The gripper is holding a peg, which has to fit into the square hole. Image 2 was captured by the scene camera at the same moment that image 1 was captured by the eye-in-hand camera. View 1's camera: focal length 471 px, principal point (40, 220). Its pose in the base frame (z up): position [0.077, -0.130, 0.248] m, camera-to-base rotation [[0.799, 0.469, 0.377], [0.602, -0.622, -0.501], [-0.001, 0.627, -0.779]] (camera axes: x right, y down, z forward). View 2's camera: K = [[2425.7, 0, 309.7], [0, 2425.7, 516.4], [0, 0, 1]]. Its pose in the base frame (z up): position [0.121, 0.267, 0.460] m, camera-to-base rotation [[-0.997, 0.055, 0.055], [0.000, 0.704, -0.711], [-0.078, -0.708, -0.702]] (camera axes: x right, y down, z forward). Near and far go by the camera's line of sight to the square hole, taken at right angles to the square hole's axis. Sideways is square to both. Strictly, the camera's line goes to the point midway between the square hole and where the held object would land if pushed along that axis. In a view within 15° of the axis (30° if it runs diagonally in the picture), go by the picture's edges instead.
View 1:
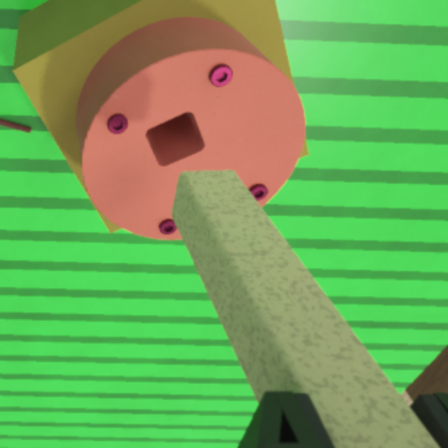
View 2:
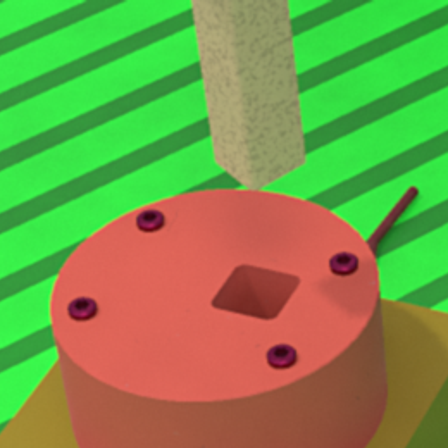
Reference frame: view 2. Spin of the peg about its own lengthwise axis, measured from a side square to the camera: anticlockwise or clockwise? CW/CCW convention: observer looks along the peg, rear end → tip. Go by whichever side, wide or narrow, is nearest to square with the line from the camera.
anticlockwise

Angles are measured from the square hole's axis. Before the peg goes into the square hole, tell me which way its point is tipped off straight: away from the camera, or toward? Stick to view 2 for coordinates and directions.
Away

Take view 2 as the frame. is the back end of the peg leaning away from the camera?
no

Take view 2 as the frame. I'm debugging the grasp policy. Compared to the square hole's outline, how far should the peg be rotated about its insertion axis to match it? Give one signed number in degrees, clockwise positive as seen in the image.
-28°

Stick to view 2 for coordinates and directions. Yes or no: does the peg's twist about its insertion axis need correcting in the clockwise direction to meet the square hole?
No

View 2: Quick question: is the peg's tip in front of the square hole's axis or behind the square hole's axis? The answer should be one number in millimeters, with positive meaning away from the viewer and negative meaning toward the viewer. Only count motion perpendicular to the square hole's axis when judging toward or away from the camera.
-2.9
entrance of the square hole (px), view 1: (175, 140)
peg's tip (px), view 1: (202, 194)
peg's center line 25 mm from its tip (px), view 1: (237, 254)
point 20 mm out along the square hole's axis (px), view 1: (189, 172)
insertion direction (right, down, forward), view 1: [0.00, -0.63, 0.78]
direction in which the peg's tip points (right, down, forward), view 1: [-0.04, -0.59, 0.81]
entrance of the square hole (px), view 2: (256, 291)
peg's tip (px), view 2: (260, 160)
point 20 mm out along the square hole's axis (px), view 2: (247, 222)
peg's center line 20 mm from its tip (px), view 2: (250, 87)
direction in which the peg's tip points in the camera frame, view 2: [0.09, 0.66, 0.74]
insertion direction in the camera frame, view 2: [0.08, 0.71, 0.70]
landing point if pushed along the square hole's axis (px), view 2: (276, 297)
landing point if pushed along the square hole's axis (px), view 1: (171, 127)

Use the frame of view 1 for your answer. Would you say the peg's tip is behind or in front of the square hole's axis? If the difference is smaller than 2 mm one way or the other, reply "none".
in front
